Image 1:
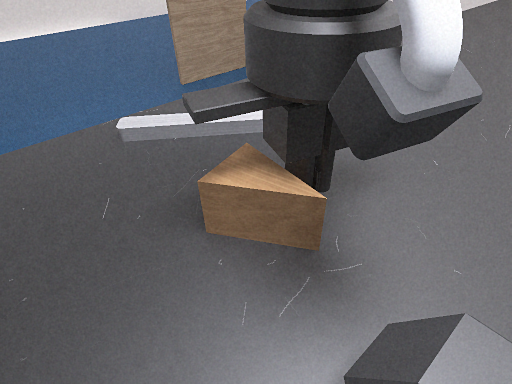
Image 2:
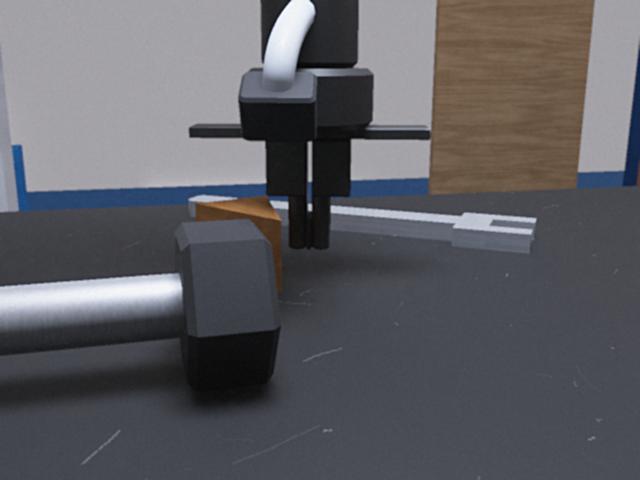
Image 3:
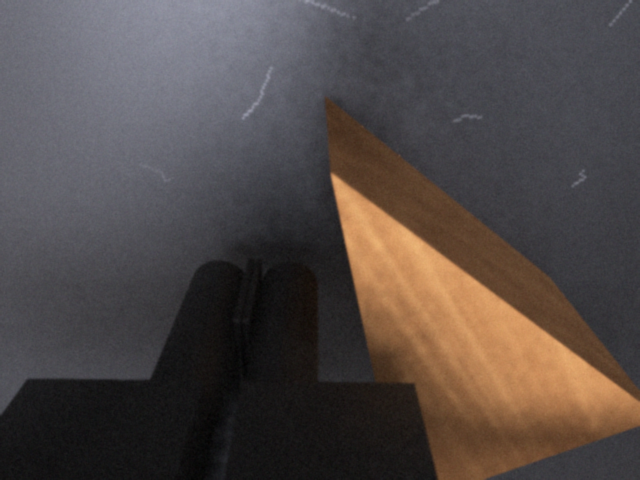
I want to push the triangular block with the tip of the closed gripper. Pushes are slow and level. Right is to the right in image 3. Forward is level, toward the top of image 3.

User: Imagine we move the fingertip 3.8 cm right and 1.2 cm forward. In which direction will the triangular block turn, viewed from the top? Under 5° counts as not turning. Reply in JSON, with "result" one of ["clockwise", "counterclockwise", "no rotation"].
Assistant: {"result": "clockwise"}
